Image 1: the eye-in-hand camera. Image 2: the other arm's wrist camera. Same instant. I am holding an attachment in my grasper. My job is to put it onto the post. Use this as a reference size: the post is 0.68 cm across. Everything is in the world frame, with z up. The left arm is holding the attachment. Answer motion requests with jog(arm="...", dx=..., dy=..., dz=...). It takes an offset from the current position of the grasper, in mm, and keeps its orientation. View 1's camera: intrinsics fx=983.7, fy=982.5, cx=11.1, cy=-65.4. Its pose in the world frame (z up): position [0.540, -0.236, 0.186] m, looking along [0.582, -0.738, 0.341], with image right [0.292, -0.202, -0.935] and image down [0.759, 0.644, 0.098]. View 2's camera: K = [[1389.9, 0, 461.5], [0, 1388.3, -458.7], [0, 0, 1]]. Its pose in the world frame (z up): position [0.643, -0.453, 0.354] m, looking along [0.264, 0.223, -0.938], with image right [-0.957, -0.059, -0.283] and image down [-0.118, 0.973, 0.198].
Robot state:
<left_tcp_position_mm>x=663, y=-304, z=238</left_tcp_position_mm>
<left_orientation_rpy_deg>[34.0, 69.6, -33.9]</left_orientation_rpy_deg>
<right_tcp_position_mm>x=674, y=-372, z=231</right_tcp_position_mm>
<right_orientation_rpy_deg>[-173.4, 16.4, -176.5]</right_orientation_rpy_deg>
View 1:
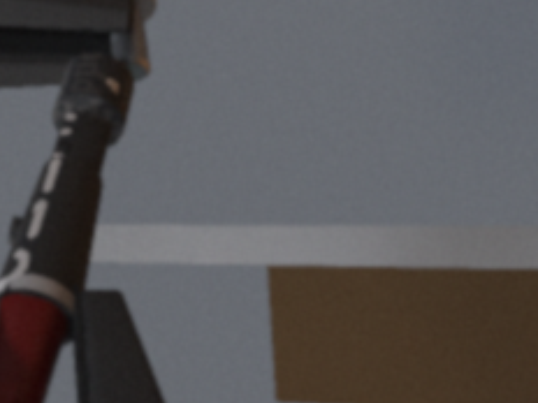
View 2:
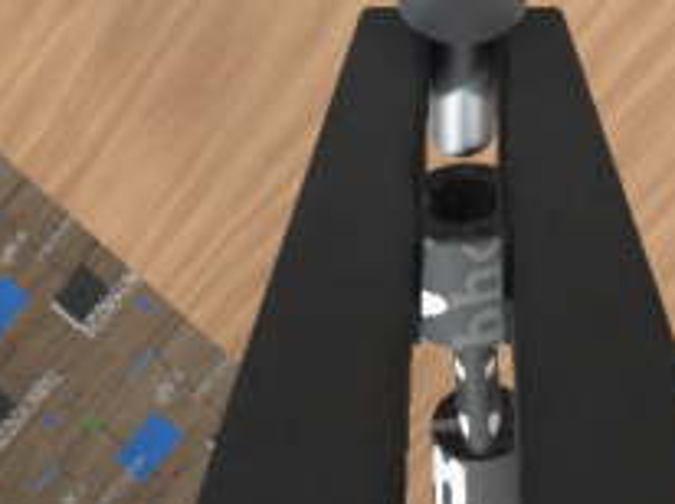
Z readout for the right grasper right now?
231
